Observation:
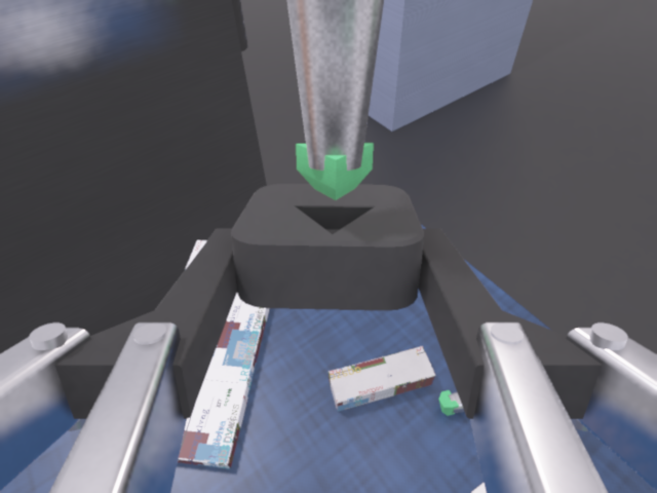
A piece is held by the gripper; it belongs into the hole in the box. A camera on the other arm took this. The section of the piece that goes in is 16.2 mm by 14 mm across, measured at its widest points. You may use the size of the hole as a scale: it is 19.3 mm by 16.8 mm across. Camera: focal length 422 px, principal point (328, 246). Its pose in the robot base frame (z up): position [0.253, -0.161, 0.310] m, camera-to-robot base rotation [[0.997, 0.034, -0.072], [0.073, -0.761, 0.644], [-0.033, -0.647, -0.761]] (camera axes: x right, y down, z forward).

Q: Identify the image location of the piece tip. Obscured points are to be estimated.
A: (334, 192)
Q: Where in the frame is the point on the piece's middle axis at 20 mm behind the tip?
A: (335, 91)
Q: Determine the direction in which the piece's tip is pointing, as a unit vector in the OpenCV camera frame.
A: [0.00, 0.90, 0.43]
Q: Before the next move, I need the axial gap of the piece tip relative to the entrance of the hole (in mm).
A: 7.7
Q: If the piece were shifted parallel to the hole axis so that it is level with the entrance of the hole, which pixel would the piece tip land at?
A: (334, 226)
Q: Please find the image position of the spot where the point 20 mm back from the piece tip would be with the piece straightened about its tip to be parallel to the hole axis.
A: (335, 91)
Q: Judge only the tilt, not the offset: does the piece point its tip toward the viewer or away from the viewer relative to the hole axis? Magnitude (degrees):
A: 0.0°
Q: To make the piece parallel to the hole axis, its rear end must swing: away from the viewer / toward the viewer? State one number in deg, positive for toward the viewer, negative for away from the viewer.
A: 0.0
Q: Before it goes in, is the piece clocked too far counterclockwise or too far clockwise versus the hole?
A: counterclockwise
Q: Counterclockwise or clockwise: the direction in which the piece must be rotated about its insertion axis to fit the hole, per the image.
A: clockwise
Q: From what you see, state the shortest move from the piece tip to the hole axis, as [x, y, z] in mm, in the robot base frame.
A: [-0.7, 6.5, -2.9]
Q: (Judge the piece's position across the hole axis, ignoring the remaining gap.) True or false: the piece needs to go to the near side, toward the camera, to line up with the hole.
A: False
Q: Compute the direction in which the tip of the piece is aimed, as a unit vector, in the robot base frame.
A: [0.00, -0.41, -0.91]
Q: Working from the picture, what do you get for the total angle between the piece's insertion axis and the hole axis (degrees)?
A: 0.2
